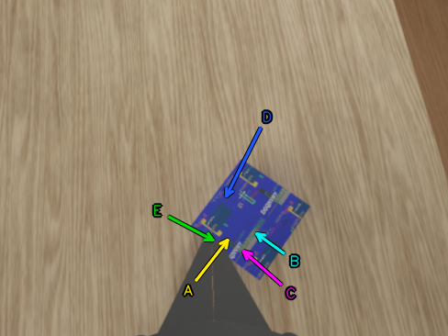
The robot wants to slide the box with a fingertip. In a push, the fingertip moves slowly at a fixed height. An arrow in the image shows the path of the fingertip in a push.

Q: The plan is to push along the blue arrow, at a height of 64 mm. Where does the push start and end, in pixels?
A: From [260, 128] to [226, 196]

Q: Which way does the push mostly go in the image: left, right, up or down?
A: down

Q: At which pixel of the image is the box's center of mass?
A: [244, 220]

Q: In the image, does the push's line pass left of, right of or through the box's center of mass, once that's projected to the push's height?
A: Left of it

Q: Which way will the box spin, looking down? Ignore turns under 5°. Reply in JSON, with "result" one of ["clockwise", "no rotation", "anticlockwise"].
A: {"result": "anticlockwise"}
